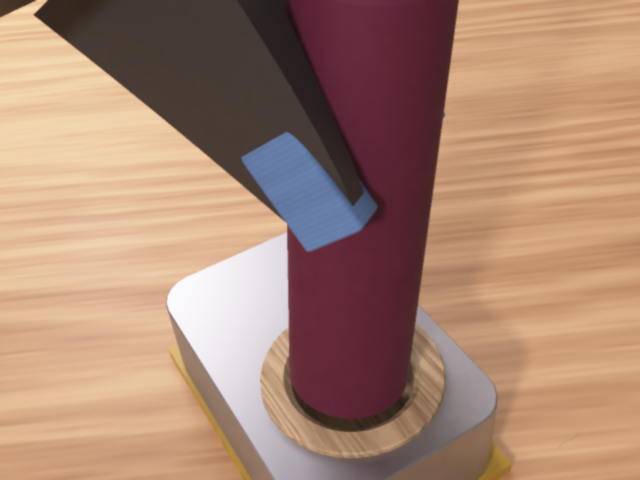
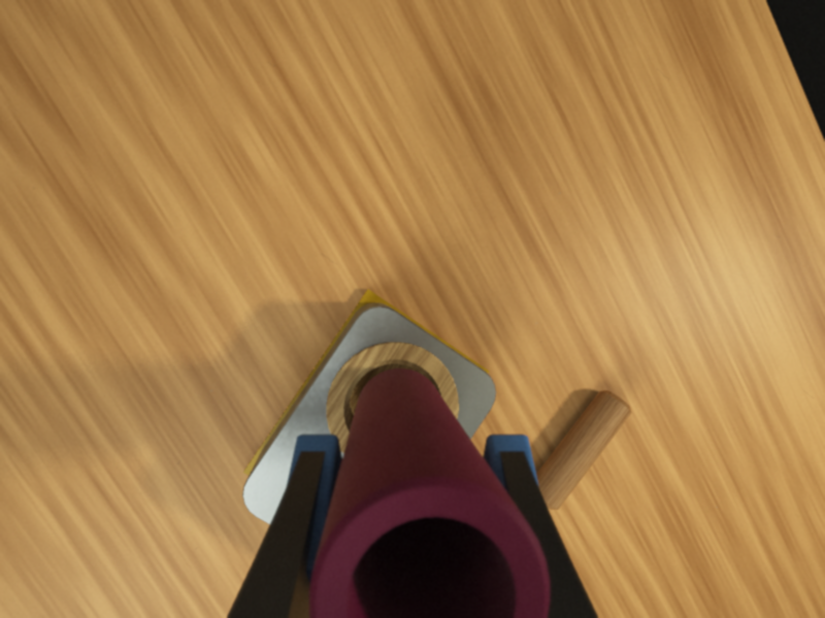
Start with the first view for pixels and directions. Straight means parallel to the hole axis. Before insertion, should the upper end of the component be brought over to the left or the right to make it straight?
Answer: left
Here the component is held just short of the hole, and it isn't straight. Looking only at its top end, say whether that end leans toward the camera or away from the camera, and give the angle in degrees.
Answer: Away from the camera, 2.1°
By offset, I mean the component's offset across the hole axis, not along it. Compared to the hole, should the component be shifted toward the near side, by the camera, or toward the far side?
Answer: Toward the far side, 1.6 mm.
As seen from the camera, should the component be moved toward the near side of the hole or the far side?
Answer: far
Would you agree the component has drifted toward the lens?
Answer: Yes
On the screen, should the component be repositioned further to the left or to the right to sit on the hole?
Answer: It should be repositioned further to the right.
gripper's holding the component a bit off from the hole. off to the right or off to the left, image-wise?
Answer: to the left
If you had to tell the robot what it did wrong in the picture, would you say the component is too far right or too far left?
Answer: I'd say it's too far left.
